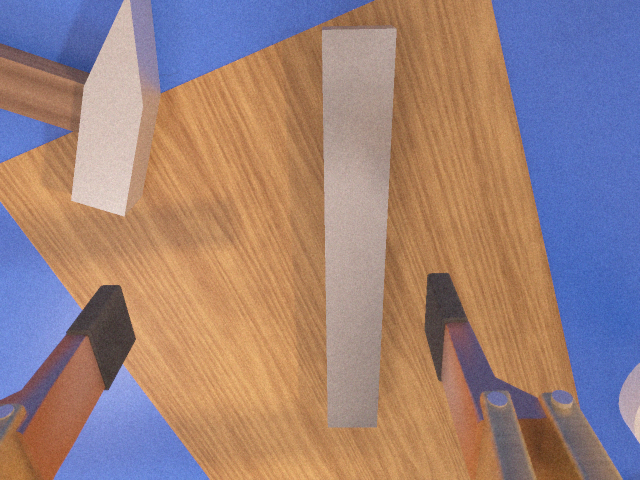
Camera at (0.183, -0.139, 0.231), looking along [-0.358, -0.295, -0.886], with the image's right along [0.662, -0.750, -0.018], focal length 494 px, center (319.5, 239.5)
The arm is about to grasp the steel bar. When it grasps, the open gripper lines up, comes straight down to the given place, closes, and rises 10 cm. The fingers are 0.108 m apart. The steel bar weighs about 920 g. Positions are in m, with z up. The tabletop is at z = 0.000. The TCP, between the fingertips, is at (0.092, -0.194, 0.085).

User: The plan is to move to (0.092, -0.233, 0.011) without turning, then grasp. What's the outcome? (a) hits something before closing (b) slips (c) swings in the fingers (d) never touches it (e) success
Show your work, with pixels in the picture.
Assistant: Open fingertips: (243, 268) and (452, 260)
Their height above the table: 0.011 m
Way in: clear.
The fingers overlap it by 0.007 m from their tips.
Width at the pads: 0.029 m
Once gripped, the pads press on it head-on.
Weight: about 920 g
Center of mass: (354, 260), 0.001 m horizontally from the middle of where it's gripped
The pads can hold that.
Answer: e

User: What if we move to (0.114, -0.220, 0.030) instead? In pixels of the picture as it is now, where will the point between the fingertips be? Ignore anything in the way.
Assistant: (360, 239)

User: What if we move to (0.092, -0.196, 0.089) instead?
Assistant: (277, 317)

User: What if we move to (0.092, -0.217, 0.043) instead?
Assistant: (322, 280)
